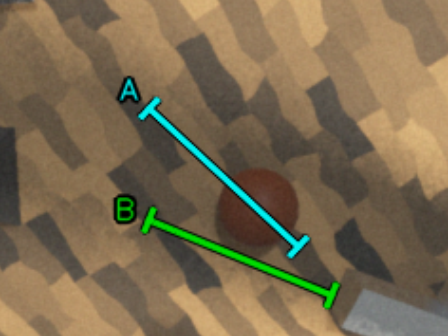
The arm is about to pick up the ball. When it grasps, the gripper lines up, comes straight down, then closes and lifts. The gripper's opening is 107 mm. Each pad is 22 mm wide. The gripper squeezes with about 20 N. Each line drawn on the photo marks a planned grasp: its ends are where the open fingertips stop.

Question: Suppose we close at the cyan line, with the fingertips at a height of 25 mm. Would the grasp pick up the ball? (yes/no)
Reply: yes
